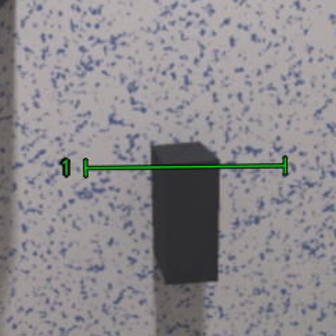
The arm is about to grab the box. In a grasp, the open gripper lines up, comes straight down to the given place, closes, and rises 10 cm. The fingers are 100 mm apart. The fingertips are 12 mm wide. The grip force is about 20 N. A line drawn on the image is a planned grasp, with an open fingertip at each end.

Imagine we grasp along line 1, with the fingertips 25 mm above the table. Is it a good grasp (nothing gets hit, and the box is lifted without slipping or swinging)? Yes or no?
Yes
